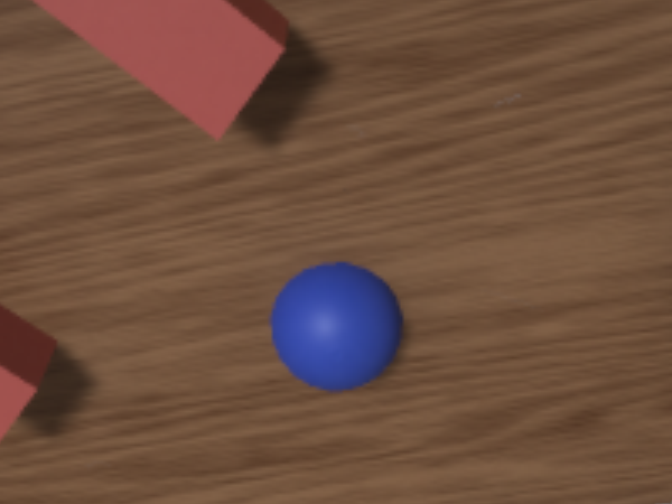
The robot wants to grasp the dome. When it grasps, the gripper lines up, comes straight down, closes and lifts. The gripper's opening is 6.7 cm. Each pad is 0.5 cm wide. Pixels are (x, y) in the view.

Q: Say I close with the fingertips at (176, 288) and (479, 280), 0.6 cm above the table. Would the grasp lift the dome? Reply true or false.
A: false
